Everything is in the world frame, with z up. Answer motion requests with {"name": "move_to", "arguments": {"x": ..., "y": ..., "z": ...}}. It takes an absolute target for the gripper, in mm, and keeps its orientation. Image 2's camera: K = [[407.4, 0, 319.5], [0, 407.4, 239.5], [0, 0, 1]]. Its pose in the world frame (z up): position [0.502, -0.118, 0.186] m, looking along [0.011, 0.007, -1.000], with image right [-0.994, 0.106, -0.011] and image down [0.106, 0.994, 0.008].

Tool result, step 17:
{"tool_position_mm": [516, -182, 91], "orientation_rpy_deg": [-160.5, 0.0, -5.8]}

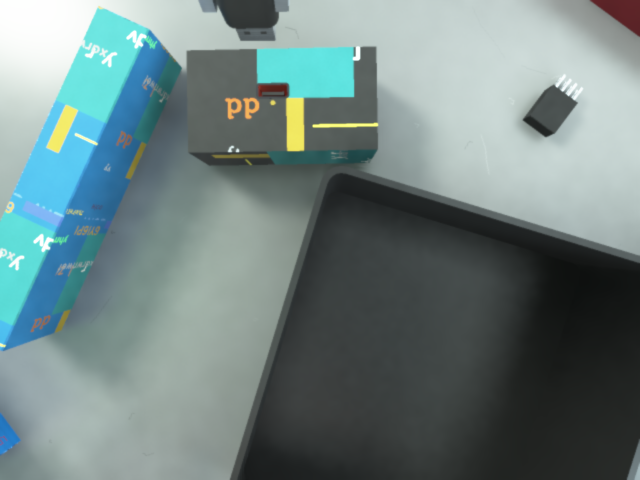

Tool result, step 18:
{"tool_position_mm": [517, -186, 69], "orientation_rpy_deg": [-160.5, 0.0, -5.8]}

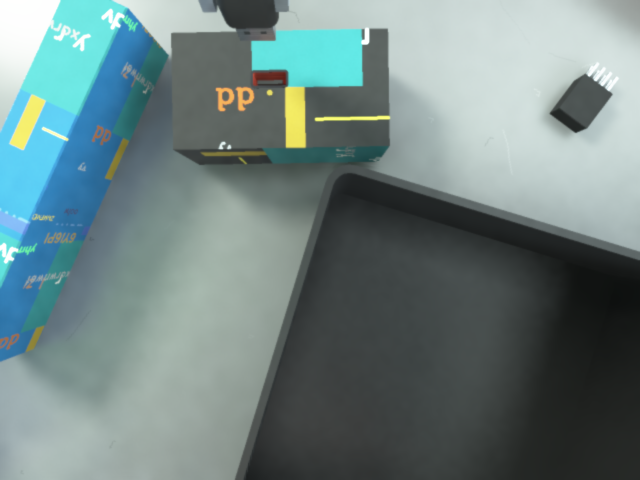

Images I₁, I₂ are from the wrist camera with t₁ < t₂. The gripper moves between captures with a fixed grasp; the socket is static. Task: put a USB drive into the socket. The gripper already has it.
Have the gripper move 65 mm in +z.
{"name": "move_to", "arguments": {"x": 517, "y": -186, "z": 134}}
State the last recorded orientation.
[-160.5, 0.0, -5.8]
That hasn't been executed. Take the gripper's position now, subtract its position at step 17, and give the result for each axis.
[1, -4, -22]
